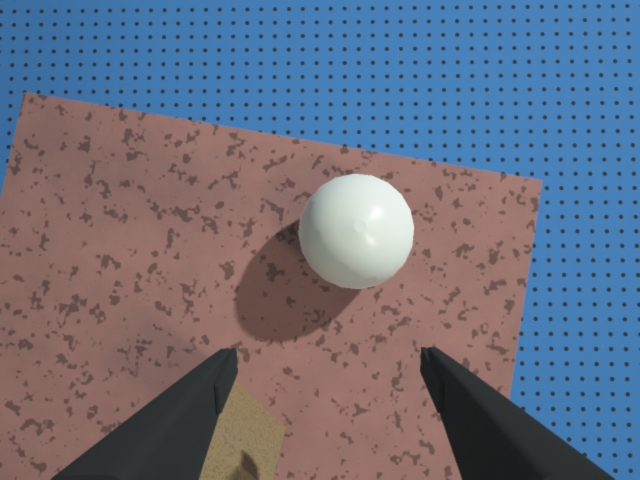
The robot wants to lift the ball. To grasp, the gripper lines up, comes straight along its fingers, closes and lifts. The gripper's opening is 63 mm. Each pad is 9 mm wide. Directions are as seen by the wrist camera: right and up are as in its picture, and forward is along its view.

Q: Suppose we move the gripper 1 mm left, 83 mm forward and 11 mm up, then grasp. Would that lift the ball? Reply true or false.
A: false

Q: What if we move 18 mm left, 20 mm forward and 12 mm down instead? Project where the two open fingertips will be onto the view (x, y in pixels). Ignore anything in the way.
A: (202, 375) and (362, 374)

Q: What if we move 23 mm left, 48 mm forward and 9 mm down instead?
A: (208, 348) and (345, 348)
